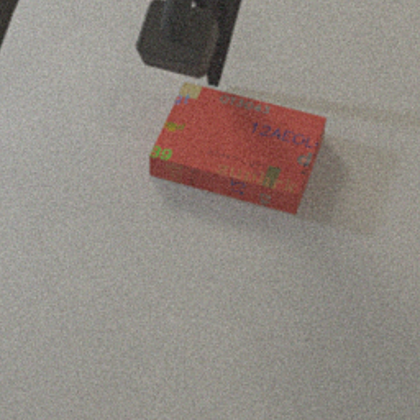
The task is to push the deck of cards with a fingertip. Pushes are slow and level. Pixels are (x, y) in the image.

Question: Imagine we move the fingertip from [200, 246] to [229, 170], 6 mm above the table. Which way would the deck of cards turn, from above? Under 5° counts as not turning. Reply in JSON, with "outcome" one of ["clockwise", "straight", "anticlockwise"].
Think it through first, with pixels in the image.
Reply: In the image, it goes mostly up.
The center of mass is at [238, 146].
The push's line passes through the center of mass.
Pushing up, through the center of mass, slides it with almost no turn.
Answer: {"outcome": "straight"}
